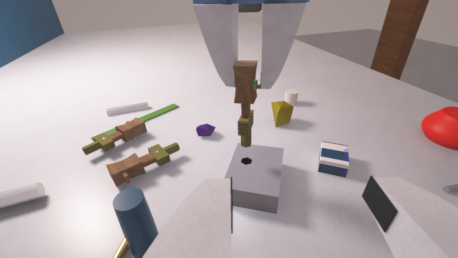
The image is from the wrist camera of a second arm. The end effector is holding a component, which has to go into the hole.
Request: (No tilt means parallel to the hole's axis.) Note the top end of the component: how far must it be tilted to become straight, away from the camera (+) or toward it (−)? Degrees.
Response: -5°

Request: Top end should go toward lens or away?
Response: toward

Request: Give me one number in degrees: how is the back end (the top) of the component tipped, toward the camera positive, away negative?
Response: -5°
